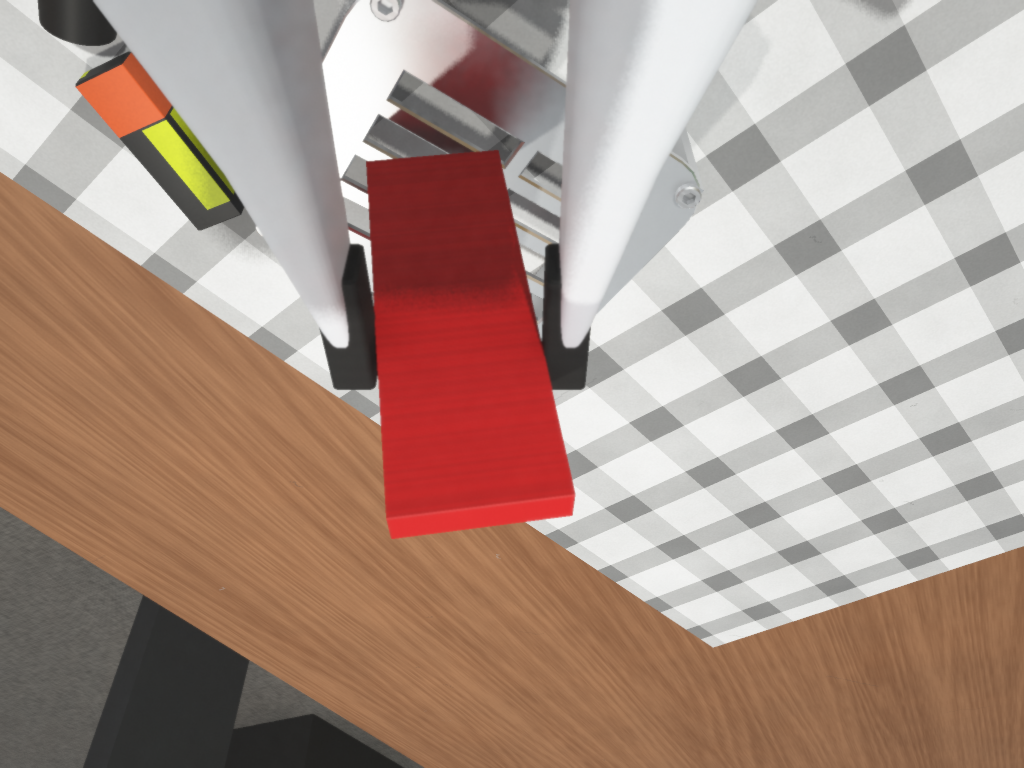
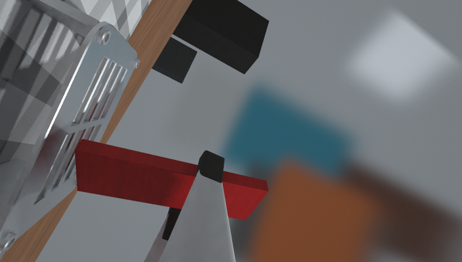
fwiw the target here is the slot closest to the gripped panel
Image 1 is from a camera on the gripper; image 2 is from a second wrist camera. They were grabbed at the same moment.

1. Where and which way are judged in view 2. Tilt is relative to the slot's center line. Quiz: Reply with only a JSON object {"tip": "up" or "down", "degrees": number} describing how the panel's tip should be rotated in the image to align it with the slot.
{"tip": "up", "degrees": 9}
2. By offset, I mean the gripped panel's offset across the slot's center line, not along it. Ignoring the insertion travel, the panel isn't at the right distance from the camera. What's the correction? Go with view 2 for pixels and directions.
Move it farther from the camera.
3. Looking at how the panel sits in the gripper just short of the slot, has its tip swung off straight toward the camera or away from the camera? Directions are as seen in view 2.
Its tip has swung 4° away from the camera.
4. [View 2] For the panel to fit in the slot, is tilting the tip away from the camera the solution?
No
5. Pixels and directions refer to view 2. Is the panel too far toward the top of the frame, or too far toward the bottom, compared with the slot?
Too far toward the bottom
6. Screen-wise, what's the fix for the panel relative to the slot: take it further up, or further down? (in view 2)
Take it further up on the screen.
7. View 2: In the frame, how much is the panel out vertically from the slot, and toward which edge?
0.9 mm, toward the bottom edge
